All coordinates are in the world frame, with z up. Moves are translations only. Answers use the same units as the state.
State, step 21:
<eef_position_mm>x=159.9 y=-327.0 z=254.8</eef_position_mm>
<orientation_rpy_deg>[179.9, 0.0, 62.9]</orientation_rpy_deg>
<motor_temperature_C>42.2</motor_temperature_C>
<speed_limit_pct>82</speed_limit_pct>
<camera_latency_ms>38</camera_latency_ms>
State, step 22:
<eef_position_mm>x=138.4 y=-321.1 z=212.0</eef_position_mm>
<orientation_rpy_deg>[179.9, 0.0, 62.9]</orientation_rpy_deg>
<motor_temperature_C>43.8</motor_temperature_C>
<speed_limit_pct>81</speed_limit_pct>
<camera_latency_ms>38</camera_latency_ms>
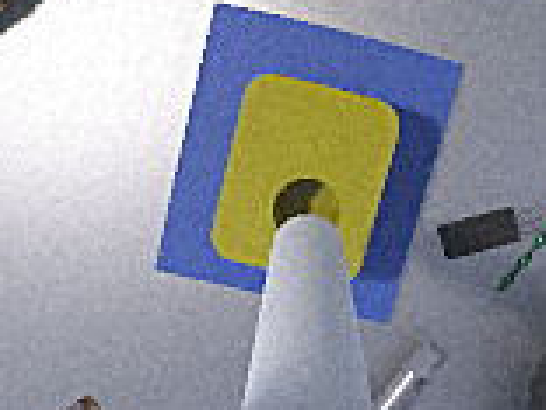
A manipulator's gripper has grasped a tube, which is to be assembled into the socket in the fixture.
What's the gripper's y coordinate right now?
-321.1 mm
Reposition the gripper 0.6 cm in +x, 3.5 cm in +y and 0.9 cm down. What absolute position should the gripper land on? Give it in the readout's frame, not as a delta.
x=144.4 y=-286.1 z=203.0
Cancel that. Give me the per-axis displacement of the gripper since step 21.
x=-21.5 y=5.9 z=-42.8
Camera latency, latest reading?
38 ms
